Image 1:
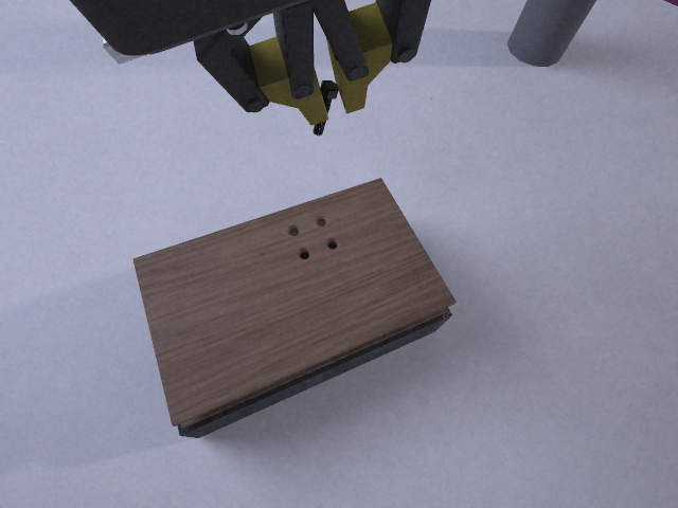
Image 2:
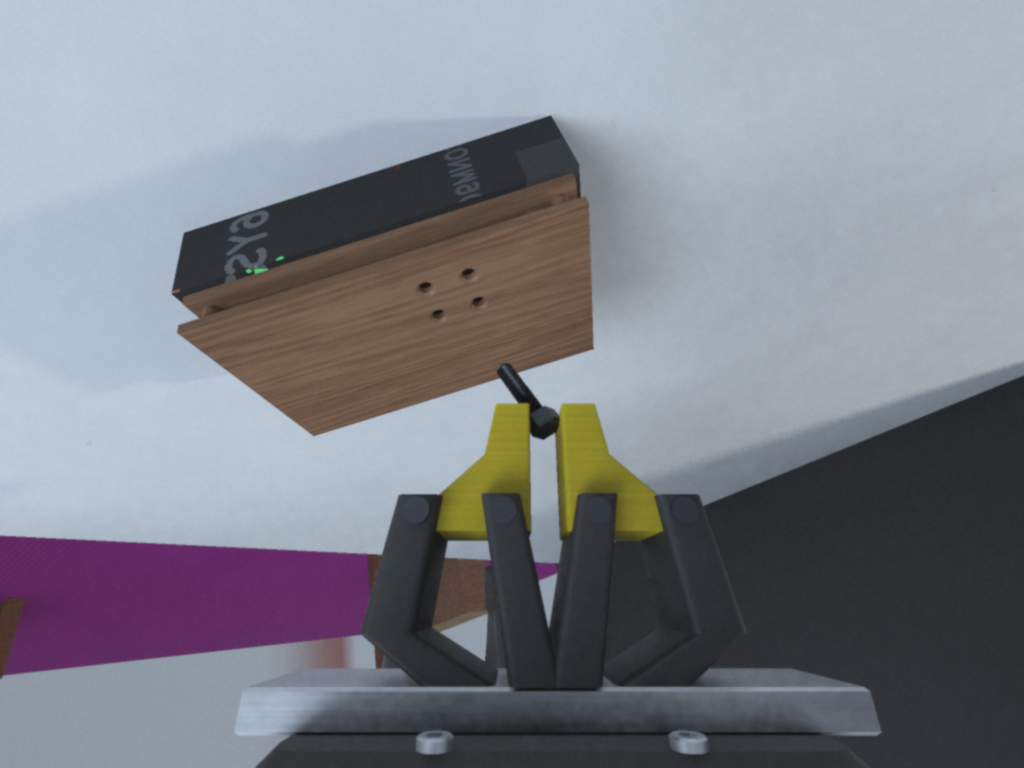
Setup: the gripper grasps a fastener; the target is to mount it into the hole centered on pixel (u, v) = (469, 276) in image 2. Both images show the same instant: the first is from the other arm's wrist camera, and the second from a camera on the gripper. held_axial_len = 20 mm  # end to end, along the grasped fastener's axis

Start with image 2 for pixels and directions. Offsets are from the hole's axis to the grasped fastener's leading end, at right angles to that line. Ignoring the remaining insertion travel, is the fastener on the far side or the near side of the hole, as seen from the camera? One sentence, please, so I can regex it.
It is on the near side.
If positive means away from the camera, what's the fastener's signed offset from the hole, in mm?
-12.3 mm
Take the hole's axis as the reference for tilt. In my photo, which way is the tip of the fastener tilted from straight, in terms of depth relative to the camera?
Away from the camera
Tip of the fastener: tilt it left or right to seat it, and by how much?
Right by 15°
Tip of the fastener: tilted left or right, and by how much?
Left by 15°
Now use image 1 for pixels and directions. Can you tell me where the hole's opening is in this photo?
[321, 221]
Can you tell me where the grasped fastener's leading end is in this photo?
[317, 132]
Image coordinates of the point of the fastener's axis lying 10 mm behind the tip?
[323, 109]
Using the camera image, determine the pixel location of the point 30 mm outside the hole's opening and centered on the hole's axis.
[323, 181]
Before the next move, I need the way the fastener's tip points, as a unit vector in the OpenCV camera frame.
[-0.27, 0.61, 0.75]
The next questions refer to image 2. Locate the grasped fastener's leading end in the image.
[503, 369]
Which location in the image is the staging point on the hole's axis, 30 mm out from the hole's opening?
[491, 352]
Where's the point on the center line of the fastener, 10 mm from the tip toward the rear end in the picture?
[525, 397]
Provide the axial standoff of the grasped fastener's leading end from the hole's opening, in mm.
44.5
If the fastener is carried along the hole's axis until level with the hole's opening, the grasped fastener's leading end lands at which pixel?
[466, 243]
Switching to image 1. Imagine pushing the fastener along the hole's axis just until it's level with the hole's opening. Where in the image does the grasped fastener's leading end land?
[316, 200]
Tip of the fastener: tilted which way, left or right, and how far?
12° to the left
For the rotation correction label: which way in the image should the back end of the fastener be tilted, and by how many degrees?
Left, 12°
